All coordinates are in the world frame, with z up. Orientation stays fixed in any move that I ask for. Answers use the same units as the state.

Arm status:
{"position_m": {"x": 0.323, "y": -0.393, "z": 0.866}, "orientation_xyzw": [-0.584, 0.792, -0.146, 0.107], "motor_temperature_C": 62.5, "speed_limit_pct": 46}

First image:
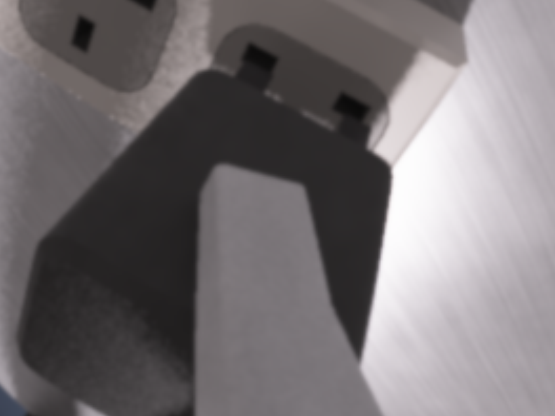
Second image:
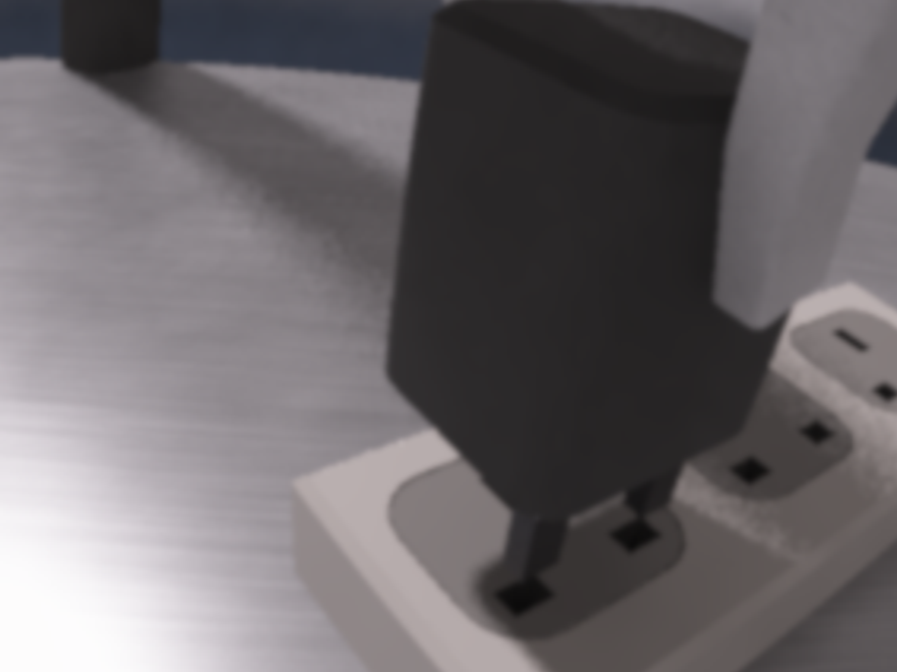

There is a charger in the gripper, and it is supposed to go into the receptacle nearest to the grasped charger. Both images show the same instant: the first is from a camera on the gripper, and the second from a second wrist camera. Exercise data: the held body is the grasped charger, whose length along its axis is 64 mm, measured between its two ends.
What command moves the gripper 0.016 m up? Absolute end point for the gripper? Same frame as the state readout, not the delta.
{"x": 0.323, "y": -0.393, "z": 0.882}

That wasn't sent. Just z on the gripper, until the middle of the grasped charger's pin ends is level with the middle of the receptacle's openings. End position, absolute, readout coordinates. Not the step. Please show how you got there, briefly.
Now at {"x": 0.323, "y": -0.393, "z": 0.866}
Move by {"x": 0.000, "y": 0.000, "z": -0.008}
x: 0.323 + 0.000 = 0.323
y: -0.393 + 0.000 = -0.393
z: 0.866 - 0.008 = 0.858
So: {"x": 0.323, "y": -0.393, "z": 0.858}
